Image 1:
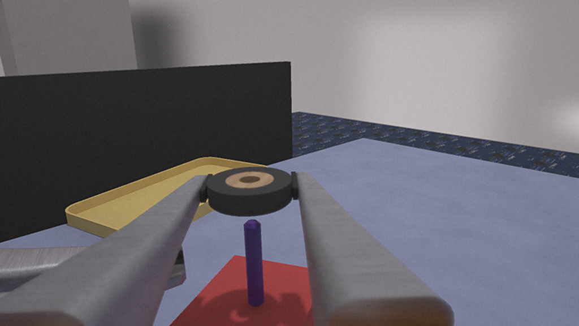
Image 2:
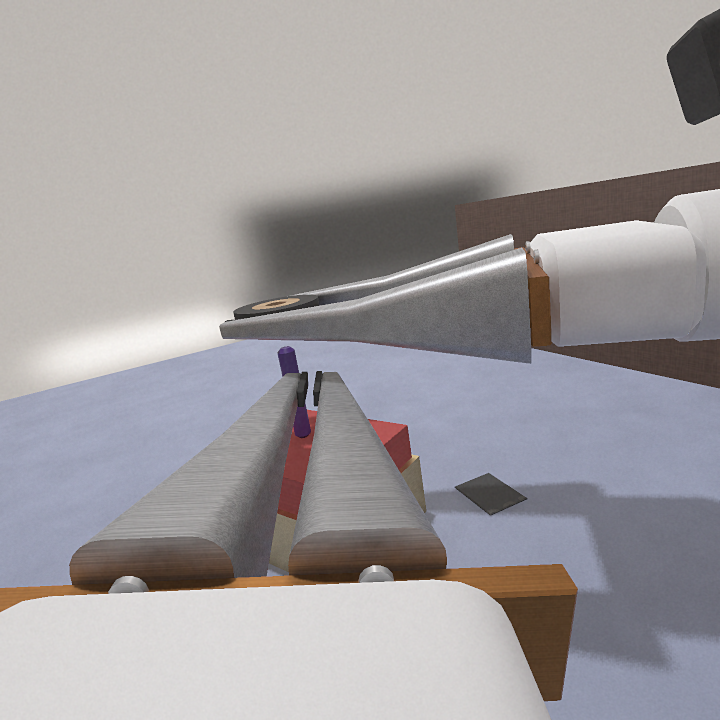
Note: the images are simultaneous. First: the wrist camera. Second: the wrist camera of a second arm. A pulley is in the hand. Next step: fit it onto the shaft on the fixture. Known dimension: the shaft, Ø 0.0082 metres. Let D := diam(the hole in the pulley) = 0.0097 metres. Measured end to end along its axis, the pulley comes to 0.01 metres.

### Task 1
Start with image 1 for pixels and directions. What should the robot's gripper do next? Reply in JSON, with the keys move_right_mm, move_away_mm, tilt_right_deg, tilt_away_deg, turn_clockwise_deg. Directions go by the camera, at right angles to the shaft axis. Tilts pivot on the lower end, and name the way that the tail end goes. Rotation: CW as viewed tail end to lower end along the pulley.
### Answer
{"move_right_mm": 0.0, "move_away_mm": 0.0, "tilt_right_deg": 0, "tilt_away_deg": 0, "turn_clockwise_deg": 0}
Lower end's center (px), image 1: (250, 199)
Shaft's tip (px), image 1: (252, 221)
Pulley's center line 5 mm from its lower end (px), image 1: (250, 189)
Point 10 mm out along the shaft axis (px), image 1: (250, 201)
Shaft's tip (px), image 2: (285, 347)
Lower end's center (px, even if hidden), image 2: (280, 324)
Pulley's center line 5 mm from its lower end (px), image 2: (278, 314)
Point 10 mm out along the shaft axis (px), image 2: (280, 326)
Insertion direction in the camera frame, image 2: [0.15, 0.95, 0.28]
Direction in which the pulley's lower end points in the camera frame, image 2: [0.15, 0.95, 0.28]
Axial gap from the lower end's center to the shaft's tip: 11.0 mm
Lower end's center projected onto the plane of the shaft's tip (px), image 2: (285, 347)
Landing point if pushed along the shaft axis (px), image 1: (252, 221)
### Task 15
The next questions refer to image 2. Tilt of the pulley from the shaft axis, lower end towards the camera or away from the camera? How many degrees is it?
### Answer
0°
